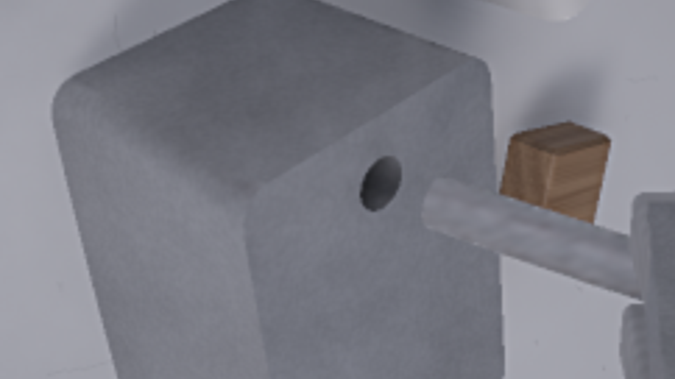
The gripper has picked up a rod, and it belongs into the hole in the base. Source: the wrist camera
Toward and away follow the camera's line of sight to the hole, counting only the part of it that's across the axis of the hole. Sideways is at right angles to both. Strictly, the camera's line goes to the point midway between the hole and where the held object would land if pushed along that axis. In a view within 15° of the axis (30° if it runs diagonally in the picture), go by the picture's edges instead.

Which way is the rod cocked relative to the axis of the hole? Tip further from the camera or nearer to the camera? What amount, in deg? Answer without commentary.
6° nearer
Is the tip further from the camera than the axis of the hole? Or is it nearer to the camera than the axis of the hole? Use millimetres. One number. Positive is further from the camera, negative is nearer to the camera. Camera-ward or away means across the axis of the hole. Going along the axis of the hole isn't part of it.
2.4
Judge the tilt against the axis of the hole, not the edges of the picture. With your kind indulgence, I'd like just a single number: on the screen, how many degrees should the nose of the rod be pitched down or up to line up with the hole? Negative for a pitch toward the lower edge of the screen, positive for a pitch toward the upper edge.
+5°
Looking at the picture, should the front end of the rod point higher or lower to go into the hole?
higher
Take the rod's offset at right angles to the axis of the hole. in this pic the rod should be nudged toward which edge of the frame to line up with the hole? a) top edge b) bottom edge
b
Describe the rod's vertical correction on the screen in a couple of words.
Move it down
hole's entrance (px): [381, 183]
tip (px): [437, 202]
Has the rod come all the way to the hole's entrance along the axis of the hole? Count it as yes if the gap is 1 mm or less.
no
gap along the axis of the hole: 6.7 mm
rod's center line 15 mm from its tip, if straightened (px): [539, 248]
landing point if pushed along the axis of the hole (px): [395, 182]
